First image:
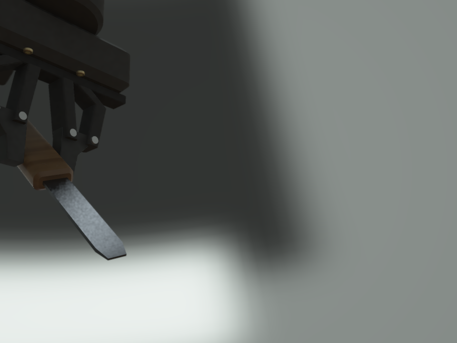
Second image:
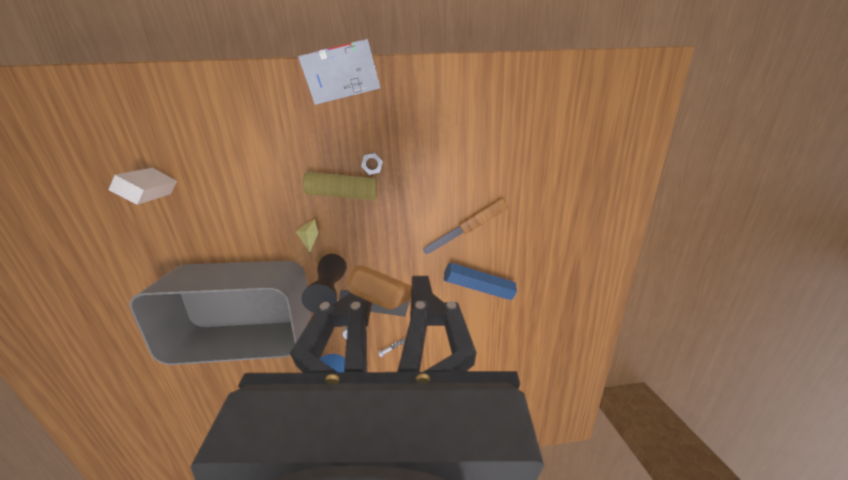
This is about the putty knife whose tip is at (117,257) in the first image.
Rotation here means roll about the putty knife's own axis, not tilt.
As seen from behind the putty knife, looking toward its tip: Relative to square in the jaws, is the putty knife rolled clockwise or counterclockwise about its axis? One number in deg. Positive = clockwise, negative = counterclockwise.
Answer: 23.9
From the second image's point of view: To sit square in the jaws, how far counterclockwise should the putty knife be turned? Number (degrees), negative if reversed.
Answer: 23.9
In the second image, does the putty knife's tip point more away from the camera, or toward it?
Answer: away
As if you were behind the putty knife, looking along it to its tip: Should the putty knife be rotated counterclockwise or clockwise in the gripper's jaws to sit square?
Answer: counterclockwise
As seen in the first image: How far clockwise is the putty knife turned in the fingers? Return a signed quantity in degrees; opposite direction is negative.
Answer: -23.9
